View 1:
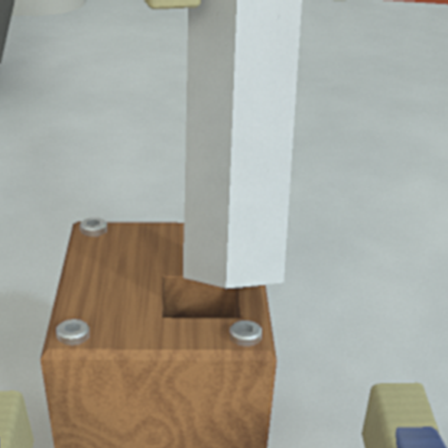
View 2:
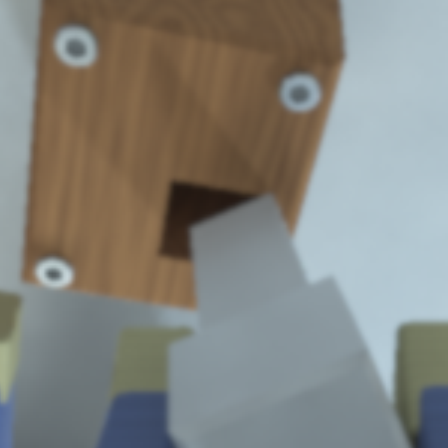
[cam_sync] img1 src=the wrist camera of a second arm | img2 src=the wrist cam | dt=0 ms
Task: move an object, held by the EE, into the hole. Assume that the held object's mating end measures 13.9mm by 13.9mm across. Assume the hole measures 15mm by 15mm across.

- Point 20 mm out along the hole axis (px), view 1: [202, 200]
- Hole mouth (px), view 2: [211, 227]
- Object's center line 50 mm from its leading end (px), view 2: [280, 369]
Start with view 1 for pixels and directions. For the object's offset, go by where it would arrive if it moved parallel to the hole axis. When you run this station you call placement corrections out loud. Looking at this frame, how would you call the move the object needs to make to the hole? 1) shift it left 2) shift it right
1
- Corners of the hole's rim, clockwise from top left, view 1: [163, 276], [236, 276], [240, 318], [161, 317]
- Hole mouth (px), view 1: [200, 296]
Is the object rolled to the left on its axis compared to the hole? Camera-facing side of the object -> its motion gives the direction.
No
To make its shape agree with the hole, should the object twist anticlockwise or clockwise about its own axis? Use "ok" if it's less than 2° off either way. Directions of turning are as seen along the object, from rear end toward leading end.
Clockwise
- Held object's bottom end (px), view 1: [232, 280]
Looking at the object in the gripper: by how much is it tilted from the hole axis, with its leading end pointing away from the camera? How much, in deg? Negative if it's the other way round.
-22
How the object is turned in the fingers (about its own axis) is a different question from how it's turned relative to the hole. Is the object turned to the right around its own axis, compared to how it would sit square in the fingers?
Yes
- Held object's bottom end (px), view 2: [248, 249]
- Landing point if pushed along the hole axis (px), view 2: [249, 235]
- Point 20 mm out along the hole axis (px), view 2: [205, 309]
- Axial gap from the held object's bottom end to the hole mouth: 3.8 mm
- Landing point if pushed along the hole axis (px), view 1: [232, 297]
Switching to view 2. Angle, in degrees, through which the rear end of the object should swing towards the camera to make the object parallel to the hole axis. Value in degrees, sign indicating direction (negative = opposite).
-22
